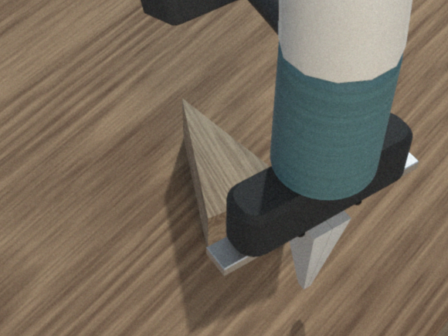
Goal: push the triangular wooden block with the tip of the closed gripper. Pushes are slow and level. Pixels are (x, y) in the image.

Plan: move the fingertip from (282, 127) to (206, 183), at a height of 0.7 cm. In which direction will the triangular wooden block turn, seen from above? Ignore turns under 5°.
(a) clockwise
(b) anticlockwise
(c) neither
b
